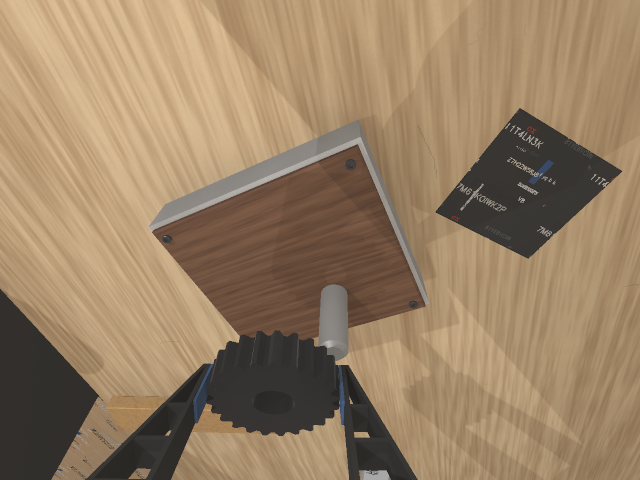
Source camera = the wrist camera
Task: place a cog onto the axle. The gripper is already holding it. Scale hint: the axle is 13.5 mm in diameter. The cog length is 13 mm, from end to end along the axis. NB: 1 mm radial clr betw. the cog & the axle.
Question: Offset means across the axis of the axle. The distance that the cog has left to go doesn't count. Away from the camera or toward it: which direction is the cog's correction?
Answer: Away from the camera.
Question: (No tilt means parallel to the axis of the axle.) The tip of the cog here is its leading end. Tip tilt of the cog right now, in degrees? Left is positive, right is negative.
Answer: +2°
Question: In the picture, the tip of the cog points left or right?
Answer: left
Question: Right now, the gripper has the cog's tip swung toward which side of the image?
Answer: Left
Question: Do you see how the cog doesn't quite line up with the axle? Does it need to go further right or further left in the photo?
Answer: It needs to go further right.
